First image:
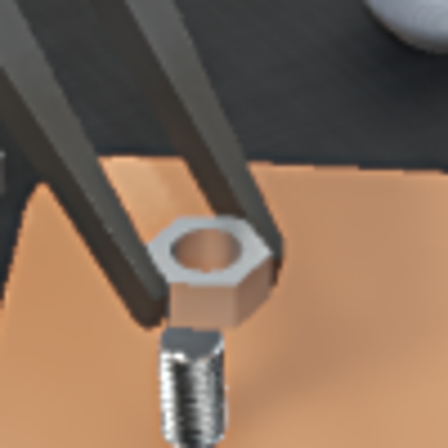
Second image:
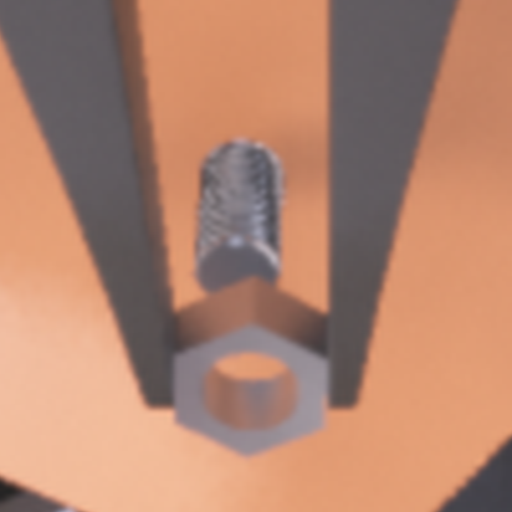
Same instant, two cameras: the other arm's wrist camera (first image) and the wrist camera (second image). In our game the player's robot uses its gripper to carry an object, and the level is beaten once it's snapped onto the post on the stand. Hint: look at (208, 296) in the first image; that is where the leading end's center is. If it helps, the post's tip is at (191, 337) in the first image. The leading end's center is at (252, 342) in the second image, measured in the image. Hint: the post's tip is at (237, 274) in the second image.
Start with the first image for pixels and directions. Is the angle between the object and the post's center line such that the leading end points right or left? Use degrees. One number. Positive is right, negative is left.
1
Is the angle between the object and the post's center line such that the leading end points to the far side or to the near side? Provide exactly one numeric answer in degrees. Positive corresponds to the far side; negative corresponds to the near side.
-2
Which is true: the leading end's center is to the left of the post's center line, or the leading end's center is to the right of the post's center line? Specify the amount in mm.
2.1 mm right
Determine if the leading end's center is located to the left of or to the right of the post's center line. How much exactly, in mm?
2.1 mm right
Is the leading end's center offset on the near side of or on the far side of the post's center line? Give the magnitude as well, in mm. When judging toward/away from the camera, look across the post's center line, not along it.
0.9 mm to the near side
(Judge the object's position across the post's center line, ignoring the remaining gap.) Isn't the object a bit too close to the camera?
Yes
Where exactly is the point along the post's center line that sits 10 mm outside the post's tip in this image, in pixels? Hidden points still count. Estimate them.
(189, 272)
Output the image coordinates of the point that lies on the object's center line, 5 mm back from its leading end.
(207, 262)
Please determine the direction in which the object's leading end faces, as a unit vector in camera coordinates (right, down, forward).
[0.08, 0.85, 0.51]
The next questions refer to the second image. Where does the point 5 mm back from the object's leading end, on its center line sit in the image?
(250, 379)
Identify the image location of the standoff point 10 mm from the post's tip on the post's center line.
(233, 348)
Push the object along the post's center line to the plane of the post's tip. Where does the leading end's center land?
(254, 289)
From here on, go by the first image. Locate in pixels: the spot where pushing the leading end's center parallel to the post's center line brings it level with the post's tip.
(209, 342)
